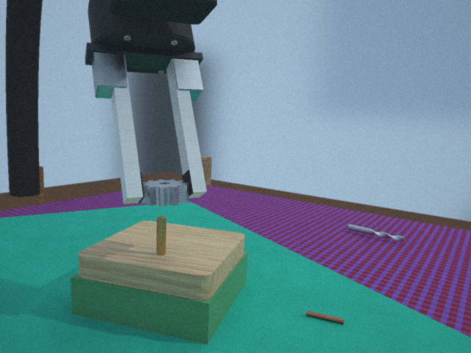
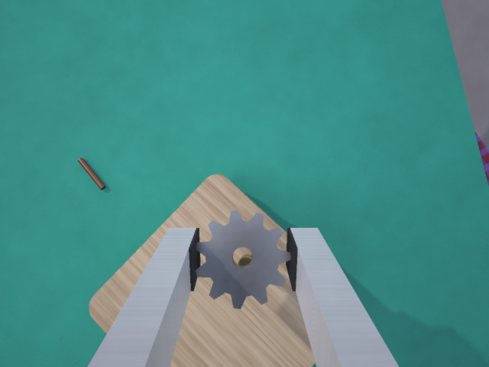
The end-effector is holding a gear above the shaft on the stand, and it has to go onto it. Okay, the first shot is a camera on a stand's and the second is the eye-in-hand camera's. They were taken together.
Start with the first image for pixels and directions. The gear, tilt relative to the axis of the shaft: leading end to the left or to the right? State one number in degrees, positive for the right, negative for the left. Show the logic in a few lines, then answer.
Leading end at [164, 200]
10 mm back along its center line: [164, 186]
If it were straight, that would be at [165, 186]
The difference has a component of 0.4 px to the left
At about 1.45 px/mm, that's 0.4 / 1.45 = 0.3 mm
Its rear end leans asin(0.3 / 10) = 2° that way, so its leading end points to the right
=> 2
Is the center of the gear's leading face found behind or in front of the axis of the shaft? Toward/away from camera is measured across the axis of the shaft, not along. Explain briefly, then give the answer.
Leading end at [164, 200], shaft at [161, 216]
Gap along the axis ≈ 12.5 mm
Pushed straight on, it lands at [164, 218]
Its miss has a component of 1.3 px toward the viewer
Scale that way ≈ 0.37 px/mm
Offset = 1.3 / 0.37 = 3.5 mm
=> in front
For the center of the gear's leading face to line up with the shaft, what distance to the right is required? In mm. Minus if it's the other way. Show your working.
Leading end at [164, 200], shaft at [161, 216]
Gap along the axis ≈ 12.5 mm
Pushed straight on, it lands at [164, 218]
Its miss has a component of 3.1 px to the right
Scale that way ≈ 1.42 px/mm
Offset = 3.1 / 1.42 = 2.2 mm
=> -2.2
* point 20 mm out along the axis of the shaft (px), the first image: [161, 189]
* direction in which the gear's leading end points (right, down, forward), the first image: [-0.01, 0.99, 0.16]
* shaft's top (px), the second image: [246, 264]
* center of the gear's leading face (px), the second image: [242, 256]
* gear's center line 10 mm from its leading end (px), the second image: [242, 257]
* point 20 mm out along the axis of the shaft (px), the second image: [245, 268]
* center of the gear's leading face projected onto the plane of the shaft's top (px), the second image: [243, 255]
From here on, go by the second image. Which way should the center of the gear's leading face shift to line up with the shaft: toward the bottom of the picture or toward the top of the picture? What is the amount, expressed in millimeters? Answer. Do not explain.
down, 3.9 mm
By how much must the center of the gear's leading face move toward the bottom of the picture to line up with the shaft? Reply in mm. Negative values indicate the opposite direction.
3.9
